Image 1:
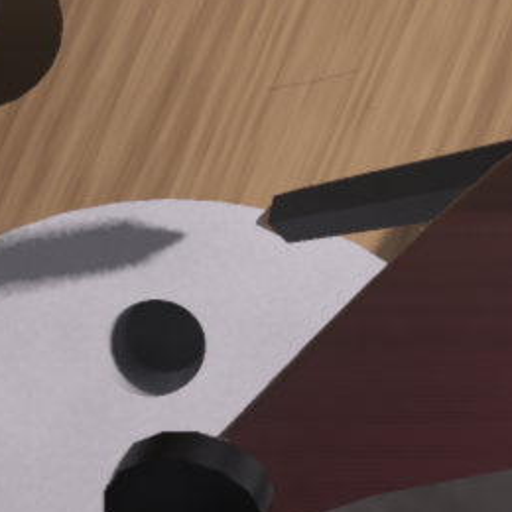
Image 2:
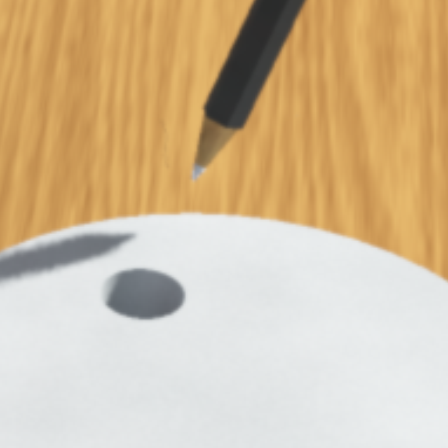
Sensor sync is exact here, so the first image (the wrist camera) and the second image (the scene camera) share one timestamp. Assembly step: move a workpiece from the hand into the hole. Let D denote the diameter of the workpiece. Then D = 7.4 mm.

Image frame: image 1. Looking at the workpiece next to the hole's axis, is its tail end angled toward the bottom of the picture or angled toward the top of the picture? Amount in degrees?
3.6° up

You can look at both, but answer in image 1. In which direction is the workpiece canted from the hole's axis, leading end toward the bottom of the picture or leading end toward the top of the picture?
down

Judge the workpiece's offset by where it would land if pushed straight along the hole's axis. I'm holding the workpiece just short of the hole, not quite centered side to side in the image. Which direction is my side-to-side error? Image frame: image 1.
Rightward.

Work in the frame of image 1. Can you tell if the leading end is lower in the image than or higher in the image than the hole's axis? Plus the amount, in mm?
17.3 mm higher

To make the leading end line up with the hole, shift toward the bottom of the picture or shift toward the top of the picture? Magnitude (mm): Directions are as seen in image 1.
17.3 mm down

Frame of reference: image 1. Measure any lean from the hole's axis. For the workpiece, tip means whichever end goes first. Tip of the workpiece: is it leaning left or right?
Left.

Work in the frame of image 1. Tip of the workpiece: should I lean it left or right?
Right.
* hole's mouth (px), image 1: [154, 348]
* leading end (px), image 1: [258, 222]
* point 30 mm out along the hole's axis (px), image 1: [137, 368]
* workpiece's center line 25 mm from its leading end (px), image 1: [342, 206]
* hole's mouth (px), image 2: [142, 293]
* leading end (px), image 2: [193, 179]
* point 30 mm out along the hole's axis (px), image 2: [156, 131]
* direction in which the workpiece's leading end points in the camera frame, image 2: [-0.36, 0.77, 0.53]
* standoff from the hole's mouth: 8.2 mm
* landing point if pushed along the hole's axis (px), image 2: [189, 221]
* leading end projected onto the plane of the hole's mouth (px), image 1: [257, 223]

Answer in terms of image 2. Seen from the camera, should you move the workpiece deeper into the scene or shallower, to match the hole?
Shallower

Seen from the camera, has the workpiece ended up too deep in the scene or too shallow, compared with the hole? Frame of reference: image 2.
Too deep
